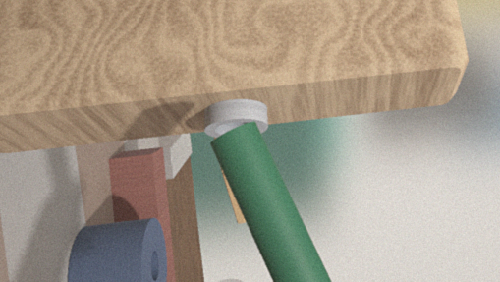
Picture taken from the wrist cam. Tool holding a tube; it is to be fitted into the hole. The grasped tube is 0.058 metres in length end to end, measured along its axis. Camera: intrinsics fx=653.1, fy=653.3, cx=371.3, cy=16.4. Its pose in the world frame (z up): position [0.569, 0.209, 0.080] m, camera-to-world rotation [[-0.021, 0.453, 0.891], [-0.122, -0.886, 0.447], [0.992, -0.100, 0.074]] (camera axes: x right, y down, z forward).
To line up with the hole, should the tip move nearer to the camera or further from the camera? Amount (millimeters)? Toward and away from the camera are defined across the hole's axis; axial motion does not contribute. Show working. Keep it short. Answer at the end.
Tip at (233, 132), hole at (236, 128)
Gap along the axis ≈ 7.1 mm
Pushed straight in, it lands at (231, 90)
Its miss has a component of 38.7 px nearer to the camera
Scale that way ≈ 1.93 px/mm
Offset = 38.7 / 1.93 = 20.1 mm
So: Further, 20.1 mm
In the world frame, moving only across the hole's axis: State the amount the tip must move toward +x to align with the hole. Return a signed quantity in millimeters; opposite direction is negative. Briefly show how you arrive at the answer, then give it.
Move to the right ≈ 0.6 mm, along [0.15, 0.00, 0.99]
Move further from the camera ≈ 20.1 mm, along [0.99, 0.00, -0.15]
x: 0.6 × 0.15 + 20.1 × 0.99 = 20.0 mm
So: 20.0
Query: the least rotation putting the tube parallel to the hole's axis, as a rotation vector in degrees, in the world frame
[21, 0, -11]
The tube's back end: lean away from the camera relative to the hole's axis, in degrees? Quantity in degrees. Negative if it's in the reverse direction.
8
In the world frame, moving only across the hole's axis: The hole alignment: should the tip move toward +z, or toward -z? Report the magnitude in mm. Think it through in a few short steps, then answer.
Move to the right ≈ 0.6 mm, along [0.15, 0.00, 0.99]
Move further from the camera ≈ 20.1 mm, along [0.99, 0.00, -0.15]
z: 0.6 × 0.99 + 20.1 × -0.15 = -2.4 mm
So: -z, 2.4 mm
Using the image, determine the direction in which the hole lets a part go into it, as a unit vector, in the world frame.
[0.00, 1.00, 0.00]
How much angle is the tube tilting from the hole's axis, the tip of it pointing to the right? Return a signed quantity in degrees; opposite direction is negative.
-23
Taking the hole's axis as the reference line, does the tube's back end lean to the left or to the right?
Right
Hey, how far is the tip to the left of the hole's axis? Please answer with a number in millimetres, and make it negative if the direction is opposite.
0.6
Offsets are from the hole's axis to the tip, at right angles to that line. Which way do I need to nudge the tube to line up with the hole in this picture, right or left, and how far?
Right, 0.6 mm
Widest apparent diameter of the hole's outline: 43 px
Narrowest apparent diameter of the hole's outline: 13 px
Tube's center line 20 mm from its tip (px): (288, 252)
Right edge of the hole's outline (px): (257, 127)
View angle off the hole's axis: 72°
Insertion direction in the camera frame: [-0.12, -0.89, 0.45]
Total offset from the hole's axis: 20.1 mm
